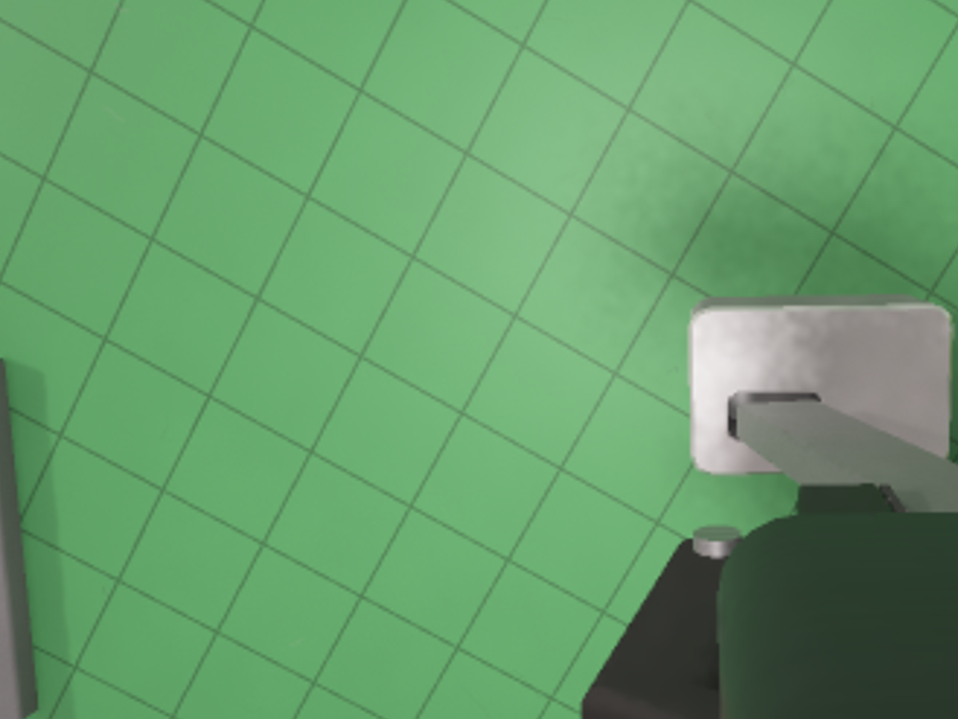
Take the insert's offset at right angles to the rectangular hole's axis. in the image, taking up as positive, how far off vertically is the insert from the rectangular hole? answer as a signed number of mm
+1.2 mm
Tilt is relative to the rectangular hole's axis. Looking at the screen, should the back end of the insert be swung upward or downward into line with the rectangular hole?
downward
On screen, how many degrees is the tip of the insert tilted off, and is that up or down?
2°, down
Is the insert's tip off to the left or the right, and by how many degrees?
The left, 13°
